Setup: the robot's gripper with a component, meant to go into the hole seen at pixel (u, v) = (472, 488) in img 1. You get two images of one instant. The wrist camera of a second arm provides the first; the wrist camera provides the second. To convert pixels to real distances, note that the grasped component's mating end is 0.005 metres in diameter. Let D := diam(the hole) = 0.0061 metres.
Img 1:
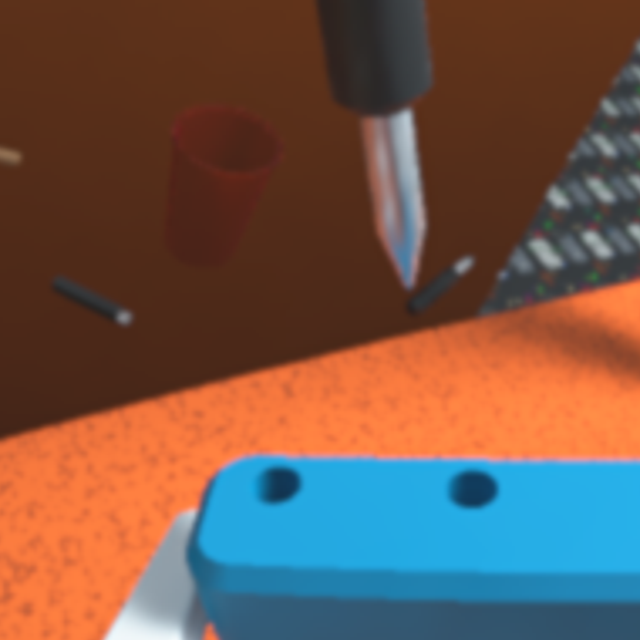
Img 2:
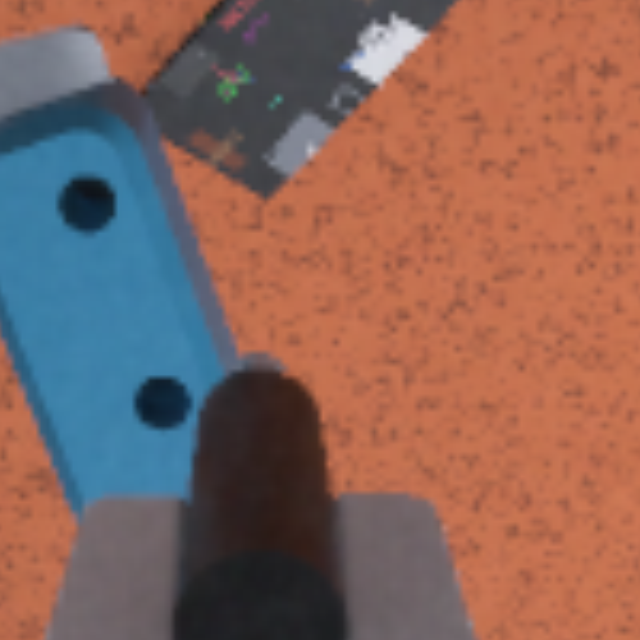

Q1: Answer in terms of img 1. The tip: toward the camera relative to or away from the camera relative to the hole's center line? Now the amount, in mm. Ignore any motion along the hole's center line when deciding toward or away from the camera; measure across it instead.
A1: Away, 13.6 mm
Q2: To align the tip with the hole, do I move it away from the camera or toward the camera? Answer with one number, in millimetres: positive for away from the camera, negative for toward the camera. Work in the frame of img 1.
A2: -13.6
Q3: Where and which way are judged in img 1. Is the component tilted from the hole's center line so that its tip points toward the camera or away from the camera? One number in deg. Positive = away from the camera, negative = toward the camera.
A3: -0.7
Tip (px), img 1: x=409, y=285
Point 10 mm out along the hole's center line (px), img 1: x=470, y=425
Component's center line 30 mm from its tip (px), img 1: x=373, y=30
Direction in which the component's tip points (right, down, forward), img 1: [0.06, 0.75, 0.66]
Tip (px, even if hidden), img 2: x=259, y=358
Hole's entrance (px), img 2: x=162, y=403
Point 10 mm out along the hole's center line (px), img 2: x=159, y=435
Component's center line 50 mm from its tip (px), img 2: x=259, y=535
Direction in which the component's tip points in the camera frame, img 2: [0.00, -0.18, 0.98]
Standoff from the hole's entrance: 19.2 mm
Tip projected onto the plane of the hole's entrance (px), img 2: x=255, y=303
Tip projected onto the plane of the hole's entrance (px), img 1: x=418, y=411
